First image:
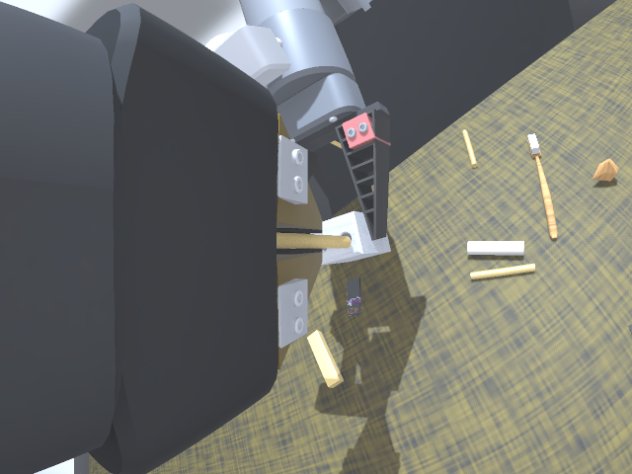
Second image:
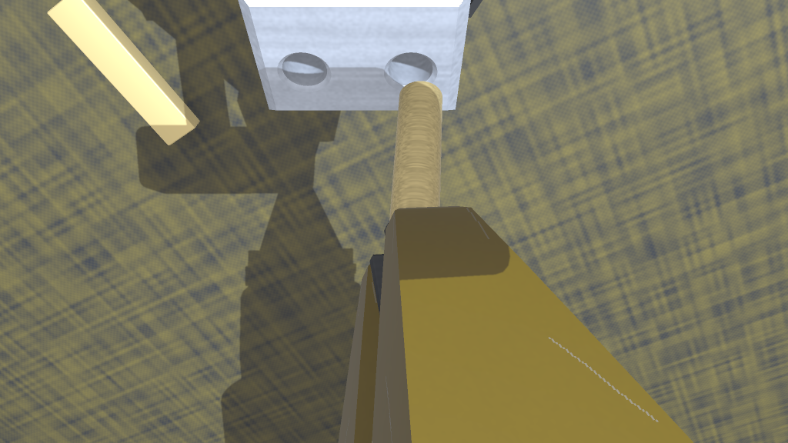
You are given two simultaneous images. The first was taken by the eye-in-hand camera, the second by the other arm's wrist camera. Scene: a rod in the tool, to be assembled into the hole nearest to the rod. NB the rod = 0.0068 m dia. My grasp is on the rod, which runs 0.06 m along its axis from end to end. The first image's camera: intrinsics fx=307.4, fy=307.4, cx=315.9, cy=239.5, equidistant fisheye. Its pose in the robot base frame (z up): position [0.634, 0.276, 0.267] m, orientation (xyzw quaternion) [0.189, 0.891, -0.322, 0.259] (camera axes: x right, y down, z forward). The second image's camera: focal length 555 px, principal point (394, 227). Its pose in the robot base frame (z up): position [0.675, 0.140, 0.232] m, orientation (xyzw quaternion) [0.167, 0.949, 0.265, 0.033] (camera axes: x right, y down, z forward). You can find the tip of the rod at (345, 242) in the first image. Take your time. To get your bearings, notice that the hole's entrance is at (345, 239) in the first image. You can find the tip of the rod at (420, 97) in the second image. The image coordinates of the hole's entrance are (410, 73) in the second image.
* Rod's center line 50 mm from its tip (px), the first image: (279, 240)
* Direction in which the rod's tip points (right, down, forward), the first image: [0.63, 0.02, 0.77]
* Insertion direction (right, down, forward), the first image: [0.58, 0.00, 0.82]
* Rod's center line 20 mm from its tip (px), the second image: (415, 201)
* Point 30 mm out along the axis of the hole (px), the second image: (414, 241)
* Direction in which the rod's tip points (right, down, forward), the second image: [0.06, -0.84, 0.53]
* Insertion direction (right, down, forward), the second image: [0.00, -0.87, 0.50]
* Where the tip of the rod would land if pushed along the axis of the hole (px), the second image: (420, 83)
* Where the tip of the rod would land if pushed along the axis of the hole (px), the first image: (348, 242)

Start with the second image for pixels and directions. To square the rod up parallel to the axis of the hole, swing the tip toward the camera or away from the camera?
Toward

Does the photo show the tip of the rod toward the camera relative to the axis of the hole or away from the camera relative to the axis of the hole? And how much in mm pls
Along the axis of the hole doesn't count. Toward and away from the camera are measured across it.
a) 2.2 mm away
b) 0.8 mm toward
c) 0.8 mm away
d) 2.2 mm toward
a

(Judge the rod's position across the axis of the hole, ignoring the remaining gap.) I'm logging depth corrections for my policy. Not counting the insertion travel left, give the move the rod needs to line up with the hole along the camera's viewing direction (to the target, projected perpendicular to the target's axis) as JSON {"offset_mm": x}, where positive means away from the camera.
{"offset_mm": -2.2}
